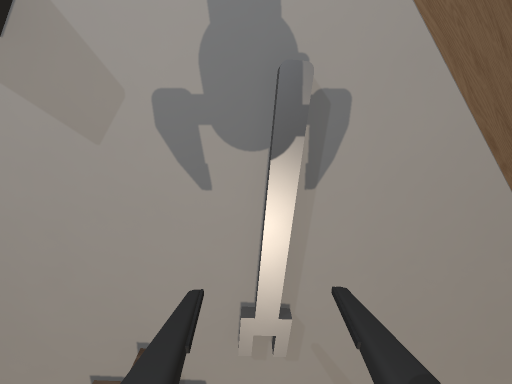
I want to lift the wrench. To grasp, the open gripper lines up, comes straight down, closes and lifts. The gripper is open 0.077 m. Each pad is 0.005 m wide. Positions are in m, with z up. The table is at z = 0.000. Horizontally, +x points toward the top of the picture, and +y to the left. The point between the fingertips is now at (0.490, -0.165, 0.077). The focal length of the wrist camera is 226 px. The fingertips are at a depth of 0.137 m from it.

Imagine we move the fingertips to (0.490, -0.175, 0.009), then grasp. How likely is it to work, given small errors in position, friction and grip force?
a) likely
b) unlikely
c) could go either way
c

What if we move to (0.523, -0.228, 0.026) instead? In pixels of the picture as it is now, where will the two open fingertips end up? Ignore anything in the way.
(294, 205) and (393, 204)

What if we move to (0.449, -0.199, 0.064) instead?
(259, 321) and (365, 319)

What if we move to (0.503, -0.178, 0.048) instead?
(229, 245) and (338, 244)
